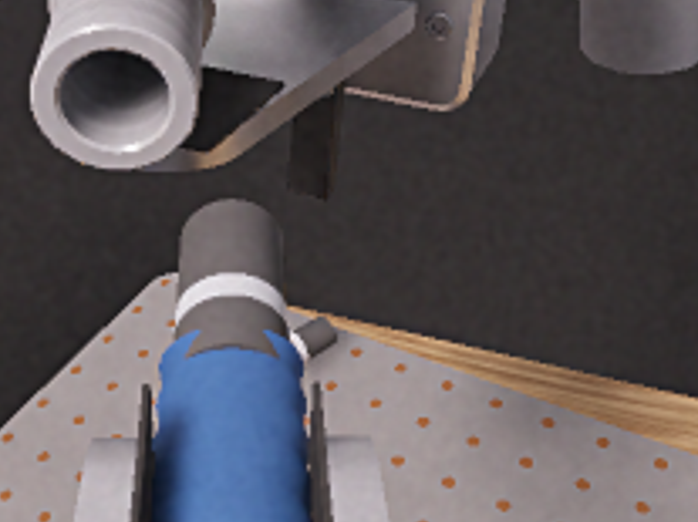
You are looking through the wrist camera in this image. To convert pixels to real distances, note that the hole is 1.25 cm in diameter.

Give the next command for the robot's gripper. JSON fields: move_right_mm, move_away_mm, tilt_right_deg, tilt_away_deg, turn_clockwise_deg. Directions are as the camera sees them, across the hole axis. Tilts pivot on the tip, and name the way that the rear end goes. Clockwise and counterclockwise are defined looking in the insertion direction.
{"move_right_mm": -14.9, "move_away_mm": -17.7, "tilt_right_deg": 0, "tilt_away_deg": 0, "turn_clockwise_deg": 0}
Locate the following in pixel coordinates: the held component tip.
(231, 239)
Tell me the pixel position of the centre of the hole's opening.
(114, 101)
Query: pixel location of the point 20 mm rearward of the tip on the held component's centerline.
(231, 356)
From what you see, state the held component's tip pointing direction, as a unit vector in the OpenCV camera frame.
[-0.02, -0.47, 0.88]
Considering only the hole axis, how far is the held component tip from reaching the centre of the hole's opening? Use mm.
0.2 mm
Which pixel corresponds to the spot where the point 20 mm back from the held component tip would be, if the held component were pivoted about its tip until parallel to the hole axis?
(231, 356)
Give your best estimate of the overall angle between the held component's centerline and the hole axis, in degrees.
0
